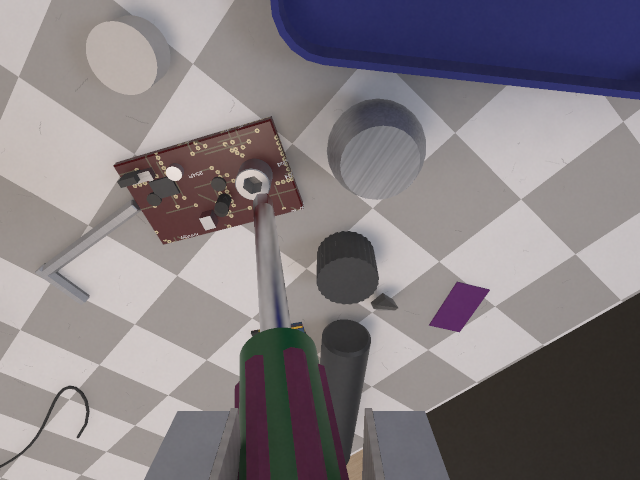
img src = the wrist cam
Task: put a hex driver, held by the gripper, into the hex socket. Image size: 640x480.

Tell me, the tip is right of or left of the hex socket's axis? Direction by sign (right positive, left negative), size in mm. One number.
5.6
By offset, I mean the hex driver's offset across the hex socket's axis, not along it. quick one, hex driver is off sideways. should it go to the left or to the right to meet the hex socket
to the left
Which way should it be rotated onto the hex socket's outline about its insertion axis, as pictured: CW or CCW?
CCW
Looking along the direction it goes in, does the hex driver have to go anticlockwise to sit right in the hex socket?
Yes
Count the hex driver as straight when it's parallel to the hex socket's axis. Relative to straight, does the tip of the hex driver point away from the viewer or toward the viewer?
away
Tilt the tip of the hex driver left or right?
Right
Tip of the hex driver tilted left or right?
Left
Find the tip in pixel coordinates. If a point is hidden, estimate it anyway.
[262, 200]
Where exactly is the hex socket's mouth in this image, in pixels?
[252, 185]
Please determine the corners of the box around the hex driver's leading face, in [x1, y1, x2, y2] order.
[254, 193, 270, 207]
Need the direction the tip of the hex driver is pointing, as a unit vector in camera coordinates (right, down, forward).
[-0.16, -0.52, 0.84]
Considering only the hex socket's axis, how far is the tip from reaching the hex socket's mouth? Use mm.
9.5 mm
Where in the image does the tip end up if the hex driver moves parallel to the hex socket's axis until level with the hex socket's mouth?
[265, 189]
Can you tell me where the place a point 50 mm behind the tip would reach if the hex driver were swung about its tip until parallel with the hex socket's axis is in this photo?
[244, 280]
